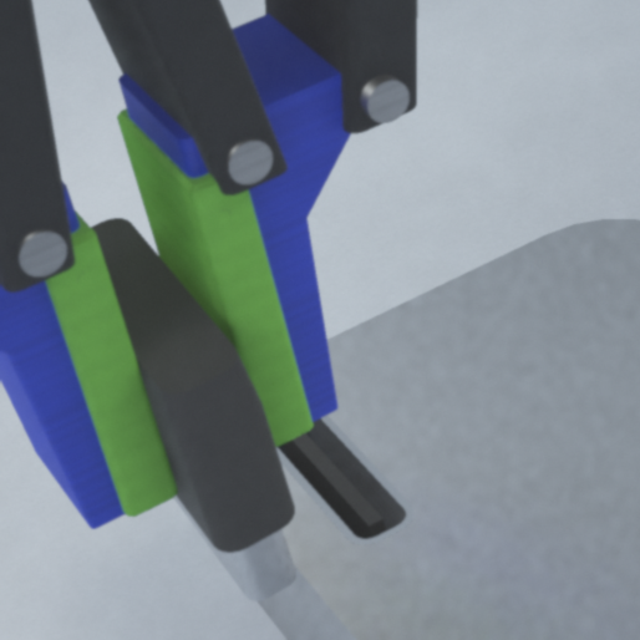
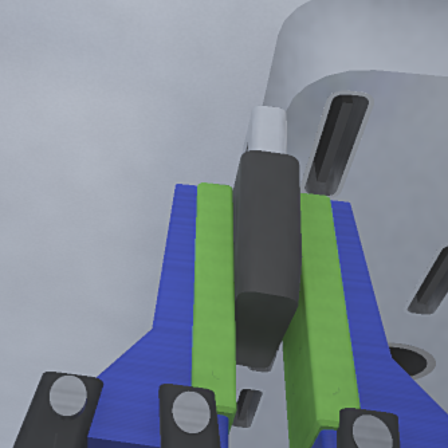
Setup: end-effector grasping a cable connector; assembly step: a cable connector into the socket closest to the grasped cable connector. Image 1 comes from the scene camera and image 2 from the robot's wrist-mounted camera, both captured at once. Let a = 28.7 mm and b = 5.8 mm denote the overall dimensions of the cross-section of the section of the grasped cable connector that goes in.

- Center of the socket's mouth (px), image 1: (327, 464)
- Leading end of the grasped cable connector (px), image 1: (218, 515)
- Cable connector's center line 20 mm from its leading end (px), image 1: (173, 383)
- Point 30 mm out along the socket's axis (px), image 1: (267, 245)
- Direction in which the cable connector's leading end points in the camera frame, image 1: [0.13, 0.77, 0.63]
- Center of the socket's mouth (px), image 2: (334, 148)
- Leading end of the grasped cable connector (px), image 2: (258, 151)
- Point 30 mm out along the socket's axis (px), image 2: (361, 314)
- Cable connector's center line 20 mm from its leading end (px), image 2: (256, 258)
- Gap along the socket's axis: 1.5 mm
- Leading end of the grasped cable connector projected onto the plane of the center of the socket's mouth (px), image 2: (258, 145)
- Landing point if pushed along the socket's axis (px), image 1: (222, 525)
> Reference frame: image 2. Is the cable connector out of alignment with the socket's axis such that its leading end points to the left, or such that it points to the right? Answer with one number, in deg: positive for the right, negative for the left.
+3.9
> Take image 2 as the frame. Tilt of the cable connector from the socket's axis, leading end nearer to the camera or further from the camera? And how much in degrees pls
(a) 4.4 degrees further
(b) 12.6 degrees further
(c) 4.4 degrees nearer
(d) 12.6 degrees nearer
c
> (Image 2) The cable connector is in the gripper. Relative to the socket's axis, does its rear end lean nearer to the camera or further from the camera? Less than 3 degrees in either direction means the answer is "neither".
Further
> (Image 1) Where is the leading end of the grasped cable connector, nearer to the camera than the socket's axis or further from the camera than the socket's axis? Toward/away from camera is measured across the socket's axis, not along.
Nearer
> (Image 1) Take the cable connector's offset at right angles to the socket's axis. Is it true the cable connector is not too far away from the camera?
Yes
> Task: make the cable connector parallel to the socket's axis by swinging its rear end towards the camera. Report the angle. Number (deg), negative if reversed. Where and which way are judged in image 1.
-5.8
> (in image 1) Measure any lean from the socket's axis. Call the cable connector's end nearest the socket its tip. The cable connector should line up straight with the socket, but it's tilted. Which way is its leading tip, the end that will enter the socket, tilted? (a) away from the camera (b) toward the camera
a
